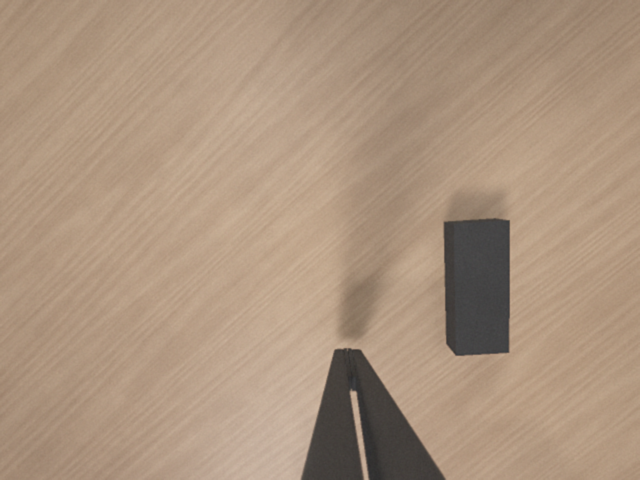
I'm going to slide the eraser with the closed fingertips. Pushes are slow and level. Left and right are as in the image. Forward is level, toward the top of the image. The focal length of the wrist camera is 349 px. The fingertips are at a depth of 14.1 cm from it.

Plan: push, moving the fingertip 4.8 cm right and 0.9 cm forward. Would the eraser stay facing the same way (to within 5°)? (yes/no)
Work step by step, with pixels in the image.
The push goes from (347, 354) to (469, 332).
In the image, it goes mostly right.
The center of mass is at (475, 286).
The push's line passes below the center of mass.
Pushing right, below the center of mass, turns it counterclockwise.
Answer: no

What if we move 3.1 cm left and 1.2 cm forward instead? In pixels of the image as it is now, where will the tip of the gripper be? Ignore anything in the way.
(271, 325)
